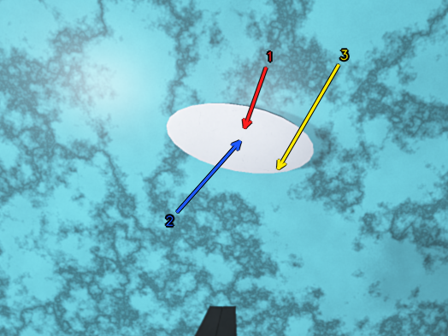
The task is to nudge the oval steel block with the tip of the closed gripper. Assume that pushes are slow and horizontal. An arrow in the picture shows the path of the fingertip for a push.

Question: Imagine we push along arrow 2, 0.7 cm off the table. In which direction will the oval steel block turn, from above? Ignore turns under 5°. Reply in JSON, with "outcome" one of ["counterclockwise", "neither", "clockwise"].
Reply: {"outcome": "neither"}
